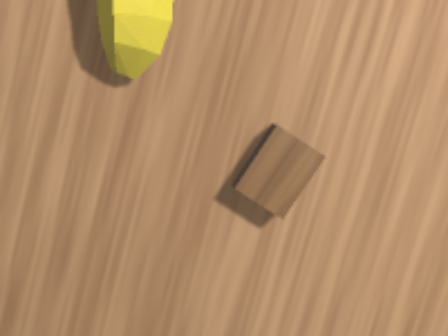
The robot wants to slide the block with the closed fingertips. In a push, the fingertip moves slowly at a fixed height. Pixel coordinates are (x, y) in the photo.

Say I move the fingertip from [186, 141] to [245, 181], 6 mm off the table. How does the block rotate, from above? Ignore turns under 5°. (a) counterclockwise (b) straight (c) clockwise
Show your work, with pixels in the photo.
In the photo, it goes mostly right.
The center of mass is at [277, 170].
The push's line passes below the center of mass.
Pushing right, below the center of mass, turns it counterclockwise.
Answer: a
